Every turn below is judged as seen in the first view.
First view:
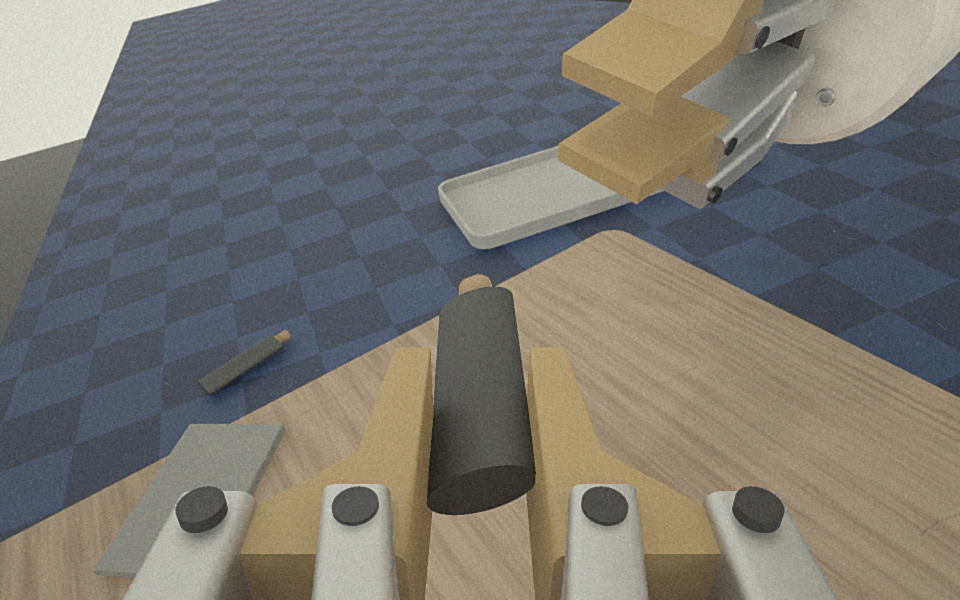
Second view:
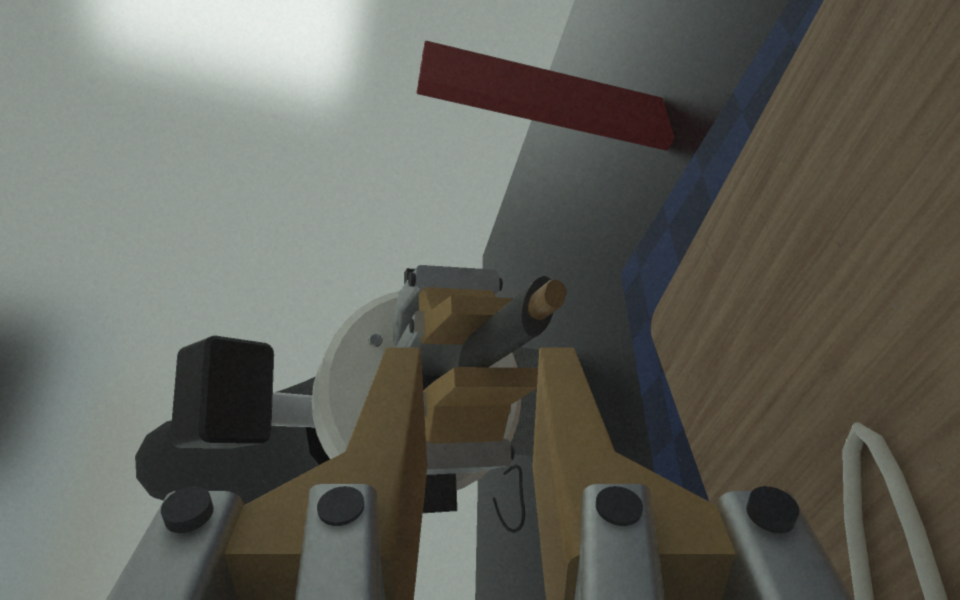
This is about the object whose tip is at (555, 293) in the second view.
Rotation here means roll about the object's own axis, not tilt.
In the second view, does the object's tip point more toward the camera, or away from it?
Toward

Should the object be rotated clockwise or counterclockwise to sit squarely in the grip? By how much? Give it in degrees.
22.1° clockwise

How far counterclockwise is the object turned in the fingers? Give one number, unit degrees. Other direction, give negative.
22.1
